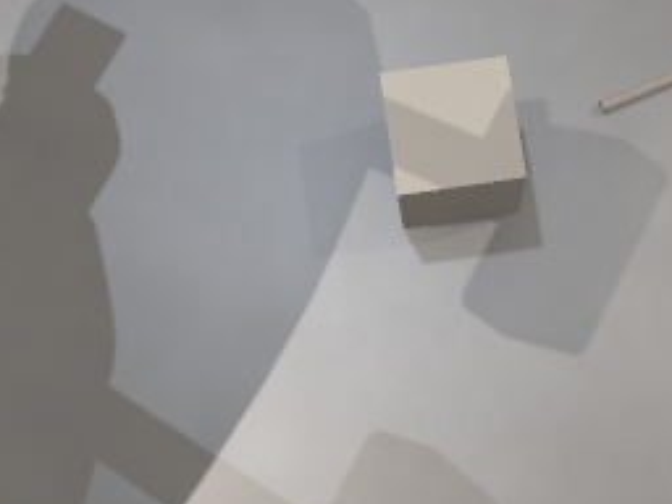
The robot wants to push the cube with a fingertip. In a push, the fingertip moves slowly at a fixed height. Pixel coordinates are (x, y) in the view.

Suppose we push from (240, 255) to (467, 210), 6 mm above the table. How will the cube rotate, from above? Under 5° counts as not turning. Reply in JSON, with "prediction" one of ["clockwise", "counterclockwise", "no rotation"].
{"prediction": "counterclockwise"}

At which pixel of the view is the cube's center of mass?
(452, 146)

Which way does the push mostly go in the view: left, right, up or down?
right
